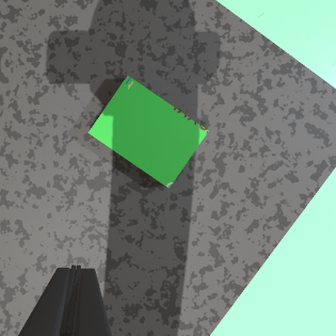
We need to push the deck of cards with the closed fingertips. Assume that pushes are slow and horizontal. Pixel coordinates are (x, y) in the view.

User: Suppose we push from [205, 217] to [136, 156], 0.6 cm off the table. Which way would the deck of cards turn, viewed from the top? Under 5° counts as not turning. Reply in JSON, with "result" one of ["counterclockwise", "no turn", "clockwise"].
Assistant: {"result": "clockwise"}
